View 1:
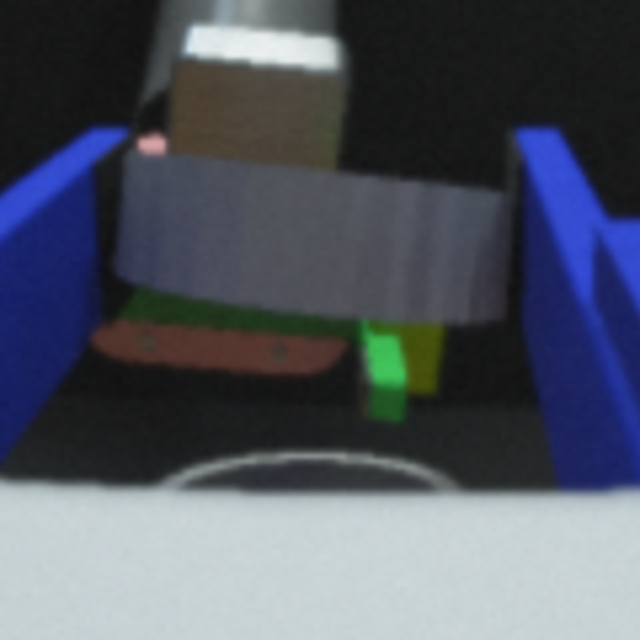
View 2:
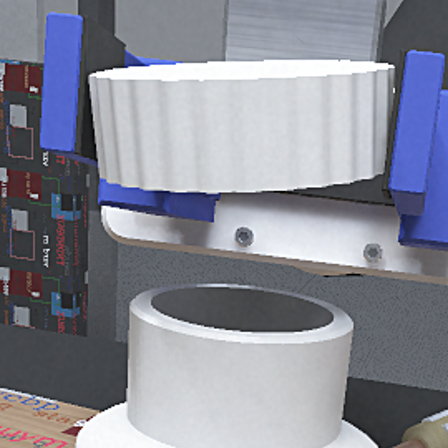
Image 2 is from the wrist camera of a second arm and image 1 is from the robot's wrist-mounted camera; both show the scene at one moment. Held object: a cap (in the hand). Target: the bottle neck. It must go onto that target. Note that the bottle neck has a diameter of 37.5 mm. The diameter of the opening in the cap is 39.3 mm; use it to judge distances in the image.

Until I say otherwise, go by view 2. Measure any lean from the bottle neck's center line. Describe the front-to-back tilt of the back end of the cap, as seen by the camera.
Leaning toward the camera

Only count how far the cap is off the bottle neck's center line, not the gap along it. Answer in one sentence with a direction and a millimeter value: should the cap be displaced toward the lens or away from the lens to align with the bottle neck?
It should be displaced 4.7 mm away from the lens.

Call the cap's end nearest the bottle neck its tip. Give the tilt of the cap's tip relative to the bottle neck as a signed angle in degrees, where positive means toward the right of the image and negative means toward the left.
+7°

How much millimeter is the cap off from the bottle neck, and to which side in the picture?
1.1 mm to the left

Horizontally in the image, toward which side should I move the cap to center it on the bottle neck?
The right.
